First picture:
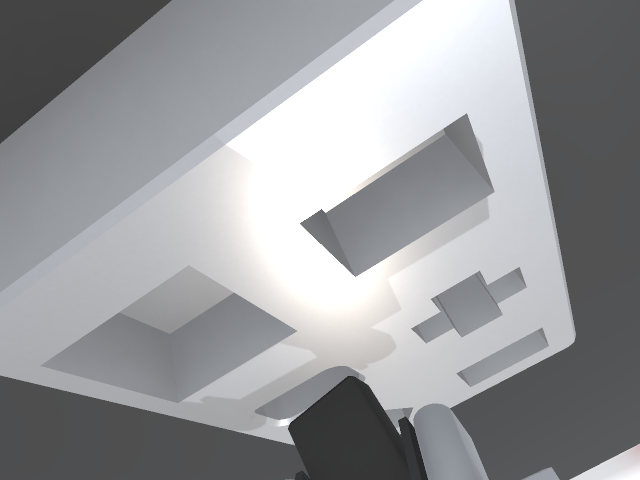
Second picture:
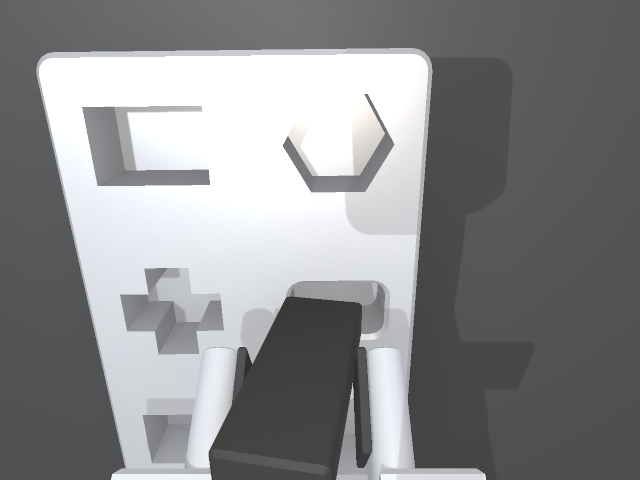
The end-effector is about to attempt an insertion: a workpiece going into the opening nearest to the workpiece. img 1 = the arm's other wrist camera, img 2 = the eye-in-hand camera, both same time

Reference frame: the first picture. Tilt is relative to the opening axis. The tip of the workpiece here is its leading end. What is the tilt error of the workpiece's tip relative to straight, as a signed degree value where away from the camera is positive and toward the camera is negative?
+5°
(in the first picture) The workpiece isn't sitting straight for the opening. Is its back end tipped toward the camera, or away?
Toward
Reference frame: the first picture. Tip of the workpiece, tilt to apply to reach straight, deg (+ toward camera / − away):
5°
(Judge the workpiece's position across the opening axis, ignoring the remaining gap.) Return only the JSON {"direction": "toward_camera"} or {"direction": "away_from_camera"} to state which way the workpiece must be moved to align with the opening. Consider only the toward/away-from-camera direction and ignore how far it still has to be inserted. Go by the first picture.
{"direction": "away_from_camera"}
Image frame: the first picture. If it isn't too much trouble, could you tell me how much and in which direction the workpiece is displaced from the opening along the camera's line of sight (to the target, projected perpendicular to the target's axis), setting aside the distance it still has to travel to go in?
0.8 mm toward the camera
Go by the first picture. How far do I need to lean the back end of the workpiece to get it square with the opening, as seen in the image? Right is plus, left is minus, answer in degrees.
-9°
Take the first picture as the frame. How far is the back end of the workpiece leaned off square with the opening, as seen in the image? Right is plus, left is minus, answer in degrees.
9°
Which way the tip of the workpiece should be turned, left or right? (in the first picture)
It should be turned to the right.
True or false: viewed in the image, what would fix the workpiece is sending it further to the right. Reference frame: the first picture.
False
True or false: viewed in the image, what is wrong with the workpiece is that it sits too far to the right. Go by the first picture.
True
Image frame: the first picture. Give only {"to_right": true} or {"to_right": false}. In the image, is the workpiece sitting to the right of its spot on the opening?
{"to_right": true}
